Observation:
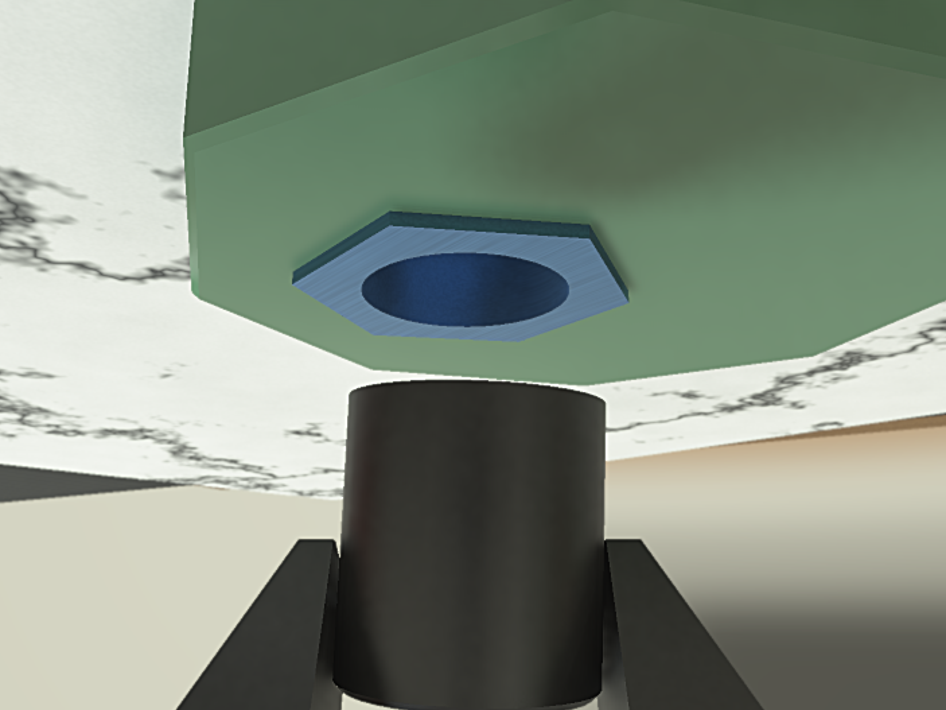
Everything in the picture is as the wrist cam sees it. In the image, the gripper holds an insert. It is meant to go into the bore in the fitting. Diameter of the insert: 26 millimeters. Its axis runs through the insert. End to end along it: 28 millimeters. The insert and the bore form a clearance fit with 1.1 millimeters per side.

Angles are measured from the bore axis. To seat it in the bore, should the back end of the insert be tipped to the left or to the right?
right
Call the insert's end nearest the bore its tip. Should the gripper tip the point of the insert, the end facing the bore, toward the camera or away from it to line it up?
Away from it
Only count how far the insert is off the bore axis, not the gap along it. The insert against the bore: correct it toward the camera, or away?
away
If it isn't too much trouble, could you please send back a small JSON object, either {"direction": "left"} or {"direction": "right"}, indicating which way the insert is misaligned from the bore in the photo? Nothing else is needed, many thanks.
{"direction": "right"}
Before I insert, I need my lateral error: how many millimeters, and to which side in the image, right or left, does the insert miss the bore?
1 mm, right
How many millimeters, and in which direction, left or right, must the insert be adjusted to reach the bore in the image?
1 mm, left
